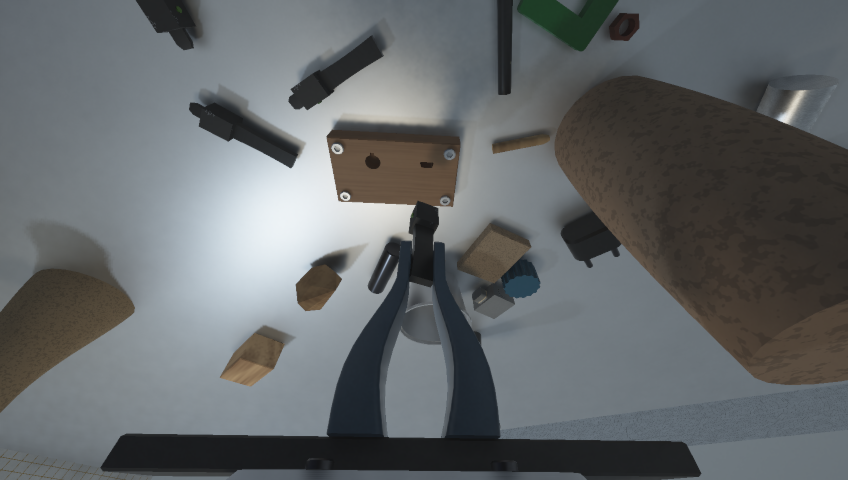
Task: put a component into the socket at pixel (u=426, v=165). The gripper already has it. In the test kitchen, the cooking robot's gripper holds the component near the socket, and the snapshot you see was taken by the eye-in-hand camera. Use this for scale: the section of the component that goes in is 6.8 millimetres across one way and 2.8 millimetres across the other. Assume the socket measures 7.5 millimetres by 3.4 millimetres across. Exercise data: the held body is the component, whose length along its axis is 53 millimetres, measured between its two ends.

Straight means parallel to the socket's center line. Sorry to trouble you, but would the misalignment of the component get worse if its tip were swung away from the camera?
Yes
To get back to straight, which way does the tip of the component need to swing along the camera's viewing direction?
Toward the camera
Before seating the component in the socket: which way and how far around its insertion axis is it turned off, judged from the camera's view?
clockwise 20°
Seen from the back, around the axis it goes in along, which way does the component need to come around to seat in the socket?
Counterclockwise
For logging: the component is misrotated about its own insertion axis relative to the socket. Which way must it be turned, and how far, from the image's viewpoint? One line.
counterclockwise 20 degrees
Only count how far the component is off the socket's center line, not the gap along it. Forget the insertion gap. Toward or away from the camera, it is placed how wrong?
Too far away from the camera
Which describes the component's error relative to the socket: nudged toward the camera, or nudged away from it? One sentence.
It's nudged away from the camera.
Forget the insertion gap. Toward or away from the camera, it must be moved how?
Toward the camera
